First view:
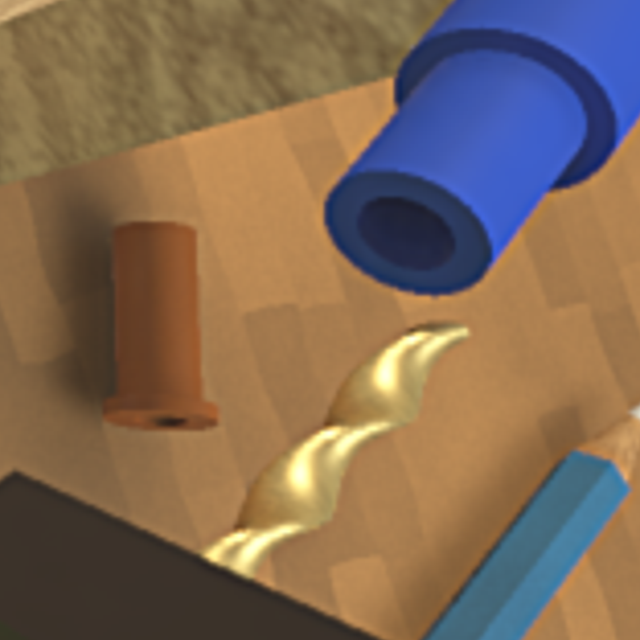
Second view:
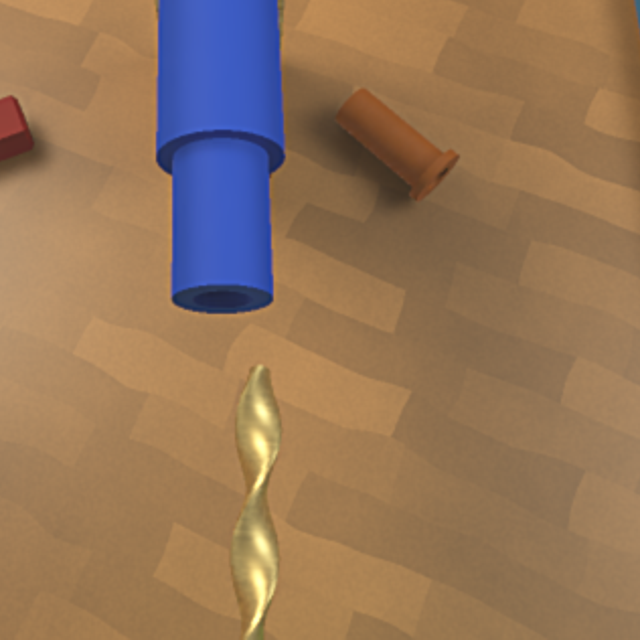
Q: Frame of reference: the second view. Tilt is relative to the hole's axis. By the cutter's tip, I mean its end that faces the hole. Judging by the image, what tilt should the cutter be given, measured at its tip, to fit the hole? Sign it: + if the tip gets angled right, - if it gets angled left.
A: -3°

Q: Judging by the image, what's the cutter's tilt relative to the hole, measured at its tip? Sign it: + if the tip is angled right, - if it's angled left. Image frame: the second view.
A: 3°

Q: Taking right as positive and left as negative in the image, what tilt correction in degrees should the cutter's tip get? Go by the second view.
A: -3°

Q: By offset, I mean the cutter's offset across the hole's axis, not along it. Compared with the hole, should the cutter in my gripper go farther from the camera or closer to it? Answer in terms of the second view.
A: It should go farther from the camera.

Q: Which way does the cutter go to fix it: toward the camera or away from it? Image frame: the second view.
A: Away from the camera, 4.0 mm.

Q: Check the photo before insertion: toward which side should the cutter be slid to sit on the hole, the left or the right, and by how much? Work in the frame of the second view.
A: The left, 3.8 mm

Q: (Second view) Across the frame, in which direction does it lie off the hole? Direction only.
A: right

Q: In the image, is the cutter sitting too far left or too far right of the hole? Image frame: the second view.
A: Right
